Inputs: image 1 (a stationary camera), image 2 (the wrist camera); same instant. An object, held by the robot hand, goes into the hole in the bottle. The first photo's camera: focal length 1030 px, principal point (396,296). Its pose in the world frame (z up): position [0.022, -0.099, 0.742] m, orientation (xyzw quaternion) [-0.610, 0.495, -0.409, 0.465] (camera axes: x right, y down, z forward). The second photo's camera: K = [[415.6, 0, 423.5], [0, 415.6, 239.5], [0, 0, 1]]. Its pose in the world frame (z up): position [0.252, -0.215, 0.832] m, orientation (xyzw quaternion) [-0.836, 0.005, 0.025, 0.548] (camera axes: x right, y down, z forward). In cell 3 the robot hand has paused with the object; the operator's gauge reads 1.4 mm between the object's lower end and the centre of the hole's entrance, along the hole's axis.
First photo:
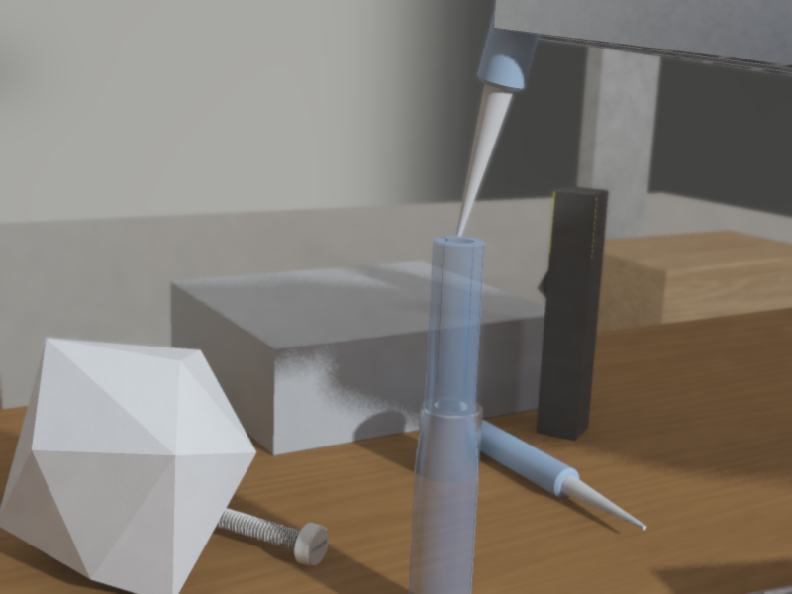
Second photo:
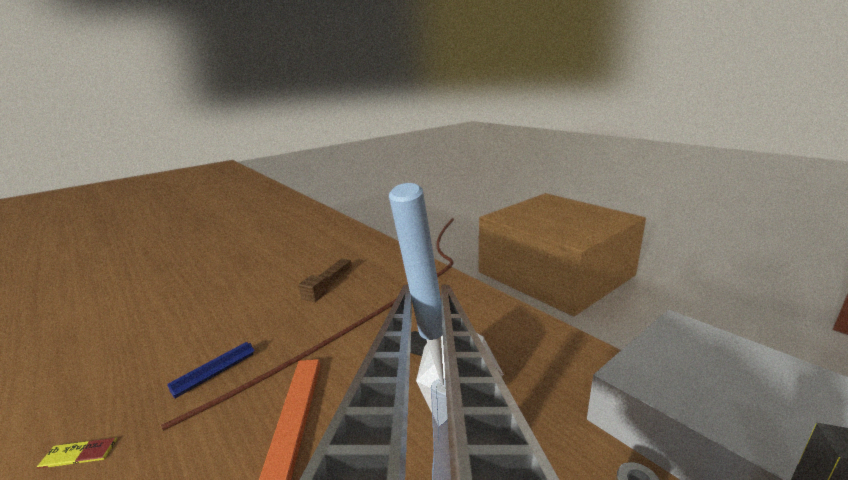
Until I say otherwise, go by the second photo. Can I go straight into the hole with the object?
No. Swing the object's tail end 5 deg right and 12 deg farther from the camera, pivoting on its tip. Move the object 1 mm right. Then guide it straight in.
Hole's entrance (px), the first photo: (458,240)
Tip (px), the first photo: (458,234)
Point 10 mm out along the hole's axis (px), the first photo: (461,196)
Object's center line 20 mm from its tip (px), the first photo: (481,150)
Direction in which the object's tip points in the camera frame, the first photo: [-0.23, 0.91, 0.35]
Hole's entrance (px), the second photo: (444,386)
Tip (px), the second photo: (442,384)
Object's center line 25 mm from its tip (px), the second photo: (435,346)
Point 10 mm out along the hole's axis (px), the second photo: (443,368)
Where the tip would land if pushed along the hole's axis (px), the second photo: (442,386)
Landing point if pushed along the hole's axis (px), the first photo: (458,240)
